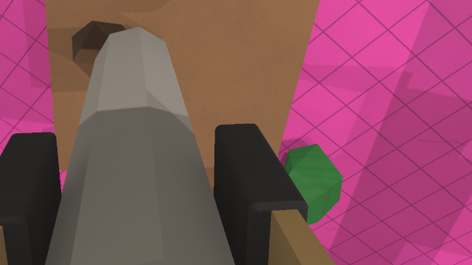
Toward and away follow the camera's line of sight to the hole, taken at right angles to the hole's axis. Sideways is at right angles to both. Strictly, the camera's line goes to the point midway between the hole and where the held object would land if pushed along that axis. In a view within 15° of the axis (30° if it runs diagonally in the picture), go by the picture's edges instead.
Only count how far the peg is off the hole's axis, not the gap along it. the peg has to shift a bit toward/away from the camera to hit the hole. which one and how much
away, 5.1 mm
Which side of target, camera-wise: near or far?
Near.
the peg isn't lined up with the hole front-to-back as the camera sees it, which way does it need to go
back, away from the camera
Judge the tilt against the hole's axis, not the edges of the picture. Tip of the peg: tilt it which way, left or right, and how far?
5° to the right
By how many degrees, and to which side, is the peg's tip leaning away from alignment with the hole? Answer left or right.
5 degrees, left
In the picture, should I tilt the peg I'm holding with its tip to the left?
No
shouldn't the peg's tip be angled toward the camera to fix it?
yes
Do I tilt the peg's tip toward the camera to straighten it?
Yes.
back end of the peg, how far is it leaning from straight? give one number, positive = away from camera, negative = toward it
-19°
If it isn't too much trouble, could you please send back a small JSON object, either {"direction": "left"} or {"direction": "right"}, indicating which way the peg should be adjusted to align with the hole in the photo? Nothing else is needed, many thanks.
{"direction": "left"}
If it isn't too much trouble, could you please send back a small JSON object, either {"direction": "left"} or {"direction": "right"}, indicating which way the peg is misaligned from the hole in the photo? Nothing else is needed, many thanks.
{"direction": "right"}
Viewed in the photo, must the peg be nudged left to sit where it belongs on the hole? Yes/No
Yes
